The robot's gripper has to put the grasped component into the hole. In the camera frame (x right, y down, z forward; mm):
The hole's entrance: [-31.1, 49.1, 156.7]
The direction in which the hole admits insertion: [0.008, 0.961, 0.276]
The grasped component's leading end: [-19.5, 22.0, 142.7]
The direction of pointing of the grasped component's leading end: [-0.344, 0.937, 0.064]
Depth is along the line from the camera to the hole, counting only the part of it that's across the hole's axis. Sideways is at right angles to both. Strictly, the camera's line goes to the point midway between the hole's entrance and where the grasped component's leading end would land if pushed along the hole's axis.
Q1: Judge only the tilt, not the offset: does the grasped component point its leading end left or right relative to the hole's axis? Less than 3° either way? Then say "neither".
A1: Left
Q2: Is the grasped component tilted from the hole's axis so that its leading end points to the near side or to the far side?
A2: Near side
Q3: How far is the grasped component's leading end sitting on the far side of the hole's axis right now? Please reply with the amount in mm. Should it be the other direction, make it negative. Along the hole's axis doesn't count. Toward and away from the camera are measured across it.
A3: -8.0
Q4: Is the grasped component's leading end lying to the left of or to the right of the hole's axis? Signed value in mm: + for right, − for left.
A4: 10.5
